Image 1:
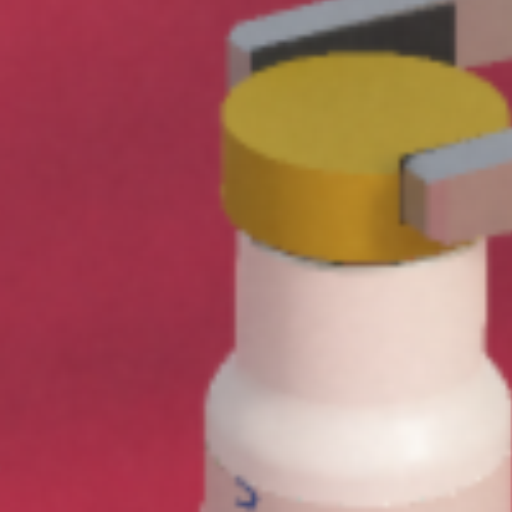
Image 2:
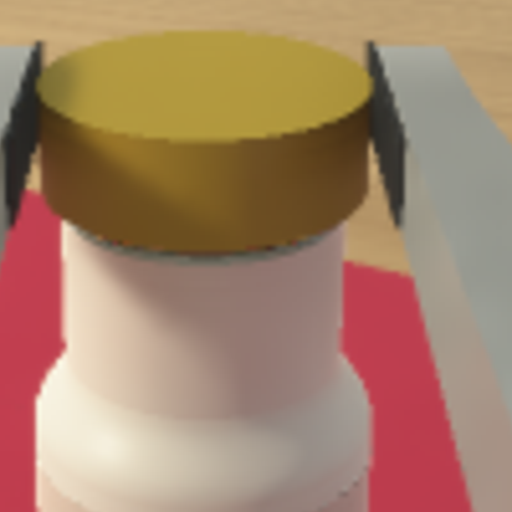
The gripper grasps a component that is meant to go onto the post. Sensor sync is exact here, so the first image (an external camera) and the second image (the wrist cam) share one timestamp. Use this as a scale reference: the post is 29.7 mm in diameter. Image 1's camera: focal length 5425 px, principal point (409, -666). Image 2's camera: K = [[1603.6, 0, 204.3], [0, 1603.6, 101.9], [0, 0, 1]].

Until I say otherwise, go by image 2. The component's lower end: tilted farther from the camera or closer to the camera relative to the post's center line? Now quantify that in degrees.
0.4° closer
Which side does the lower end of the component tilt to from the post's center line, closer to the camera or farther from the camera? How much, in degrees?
0.4° closer
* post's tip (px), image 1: (362, 214)
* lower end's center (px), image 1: (364, 200)
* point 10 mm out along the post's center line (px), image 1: (363, 136)
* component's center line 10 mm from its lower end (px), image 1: (365, 123)
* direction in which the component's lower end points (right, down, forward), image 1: [-0.01, 0.96, 0.28]
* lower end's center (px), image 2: (204, 184)
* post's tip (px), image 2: (203, 198)
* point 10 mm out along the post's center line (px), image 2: (203, 108)
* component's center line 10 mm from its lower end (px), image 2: (204, 93)
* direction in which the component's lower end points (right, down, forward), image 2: [0.00, 0.94, 0.34]
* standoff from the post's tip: 1.6 mm
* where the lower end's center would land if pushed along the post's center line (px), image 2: (204, 199)
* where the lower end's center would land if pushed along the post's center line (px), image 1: (364, 213)
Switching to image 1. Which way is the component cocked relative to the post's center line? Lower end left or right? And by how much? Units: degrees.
0.3° right
